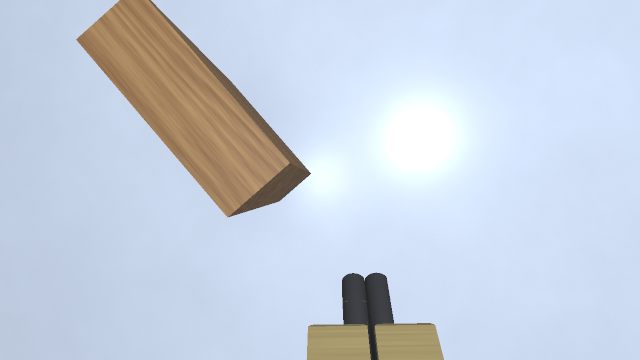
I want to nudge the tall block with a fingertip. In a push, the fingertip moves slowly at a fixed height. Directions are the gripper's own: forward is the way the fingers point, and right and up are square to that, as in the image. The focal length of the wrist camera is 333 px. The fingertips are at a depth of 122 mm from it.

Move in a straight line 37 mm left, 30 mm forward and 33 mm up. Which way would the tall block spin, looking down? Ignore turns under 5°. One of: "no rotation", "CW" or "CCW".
no rotation

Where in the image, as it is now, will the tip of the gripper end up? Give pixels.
[258, 169]

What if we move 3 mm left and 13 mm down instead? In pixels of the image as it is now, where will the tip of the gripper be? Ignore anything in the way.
[354, 305]

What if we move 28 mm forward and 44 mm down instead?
[355, 284]

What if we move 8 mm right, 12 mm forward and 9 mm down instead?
[379, 271]

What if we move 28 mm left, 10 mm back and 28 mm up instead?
[273, 268]

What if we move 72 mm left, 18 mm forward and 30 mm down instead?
[206, 289]

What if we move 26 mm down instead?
[361, 320]
